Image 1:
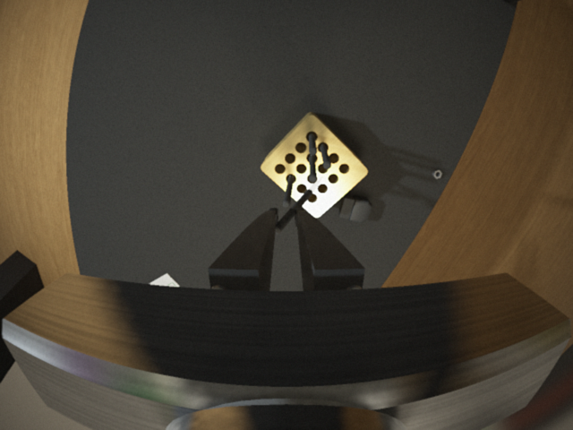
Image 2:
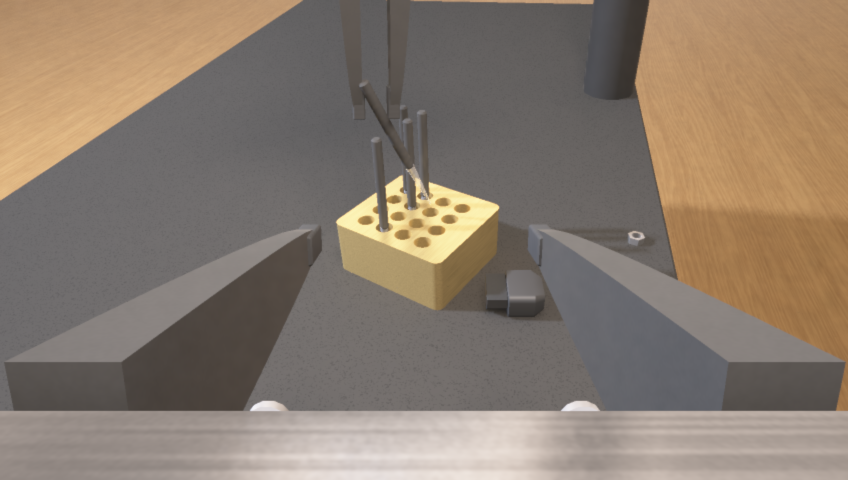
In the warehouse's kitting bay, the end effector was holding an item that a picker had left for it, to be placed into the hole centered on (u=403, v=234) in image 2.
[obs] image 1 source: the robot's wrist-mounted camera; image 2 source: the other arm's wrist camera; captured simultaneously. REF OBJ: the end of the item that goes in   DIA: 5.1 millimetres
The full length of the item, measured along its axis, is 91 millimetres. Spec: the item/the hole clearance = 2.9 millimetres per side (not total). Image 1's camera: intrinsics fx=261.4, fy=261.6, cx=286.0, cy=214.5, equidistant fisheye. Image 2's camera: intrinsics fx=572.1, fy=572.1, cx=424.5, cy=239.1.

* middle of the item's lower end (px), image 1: (322, 176)
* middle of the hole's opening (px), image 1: (301, 188)
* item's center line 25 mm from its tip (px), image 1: (312, 188)
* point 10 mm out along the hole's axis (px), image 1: (301, 192)
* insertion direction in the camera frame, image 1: [0.08, -0.46, 0.89]
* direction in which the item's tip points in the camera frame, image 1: [0.44, -0.50, 0.74]
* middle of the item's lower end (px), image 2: (430, 203)
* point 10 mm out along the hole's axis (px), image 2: (402, 220)
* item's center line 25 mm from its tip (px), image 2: (414, 174)
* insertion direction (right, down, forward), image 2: [0.03, 0.81, 0.59]
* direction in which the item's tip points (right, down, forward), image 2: [0.39, 0.65, 0.66]
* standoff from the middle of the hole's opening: 9.7 mm
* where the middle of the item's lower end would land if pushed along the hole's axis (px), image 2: (430, 216)
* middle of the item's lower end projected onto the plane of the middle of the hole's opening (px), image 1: (322, 173)
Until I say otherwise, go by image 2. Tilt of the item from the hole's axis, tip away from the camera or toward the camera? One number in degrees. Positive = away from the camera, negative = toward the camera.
9
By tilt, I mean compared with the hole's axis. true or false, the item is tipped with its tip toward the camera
false
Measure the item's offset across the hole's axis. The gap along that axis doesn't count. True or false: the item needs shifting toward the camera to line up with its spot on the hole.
True
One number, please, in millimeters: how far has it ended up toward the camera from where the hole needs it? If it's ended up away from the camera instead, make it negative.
-17.9 mm
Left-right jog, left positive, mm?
17.6 mm
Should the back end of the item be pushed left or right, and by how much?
Right, 21°
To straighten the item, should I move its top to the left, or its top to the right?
Top to the right
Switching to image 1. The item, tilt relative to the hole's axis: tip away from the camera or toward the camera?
toward
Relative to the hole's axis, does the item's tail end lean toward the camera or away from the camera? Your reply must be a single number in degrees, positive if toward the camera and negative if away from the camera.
-5
